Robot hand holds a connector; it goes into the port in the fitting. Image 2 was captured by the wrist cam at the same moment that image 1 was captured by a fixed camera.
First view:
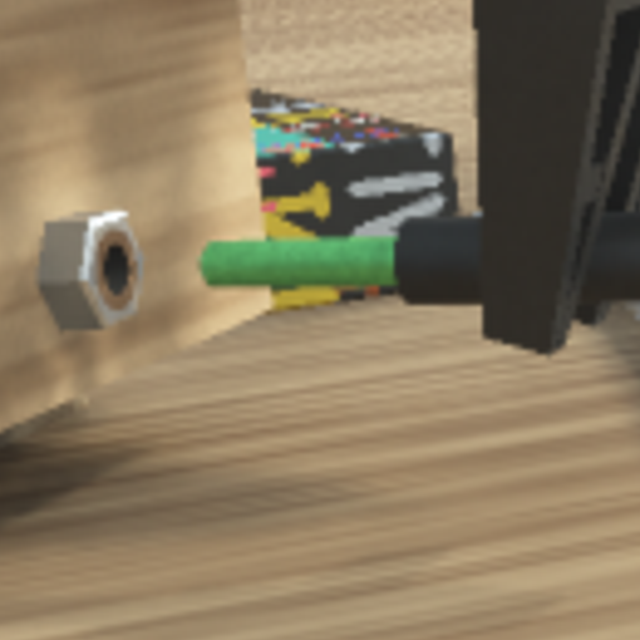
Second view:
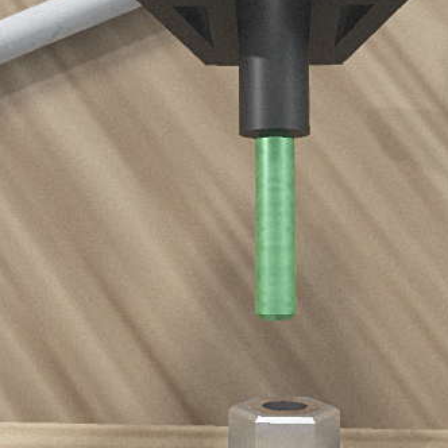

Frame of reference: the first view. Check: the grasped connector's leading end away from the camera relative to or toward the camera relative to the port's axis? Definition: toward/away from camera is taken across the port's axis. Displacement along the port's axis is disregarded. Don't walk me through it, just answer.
away
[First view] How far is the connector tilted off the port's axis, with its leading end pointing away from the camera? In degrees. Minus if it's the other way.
-1.4
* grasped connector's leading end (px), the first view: (207, 265)
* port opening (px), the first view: (116, 269)
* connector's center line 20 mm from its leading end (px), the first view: (433, 260)
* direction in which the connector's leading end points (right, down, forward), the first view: [-0.96, 0.01, 0.29]
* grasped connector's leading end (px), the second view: (276, 319)
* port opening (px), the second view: (284, 406)
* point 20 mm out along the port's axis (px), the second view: (286, 193)
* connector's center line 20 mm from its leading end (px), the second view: (274, 114)
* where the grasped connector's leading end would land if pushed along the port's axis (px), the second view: (274, 406)
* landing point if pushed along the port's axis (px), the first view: (121, 267)
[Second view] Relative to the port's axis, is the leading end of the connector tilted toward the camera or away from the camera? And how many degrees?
0.8° toward
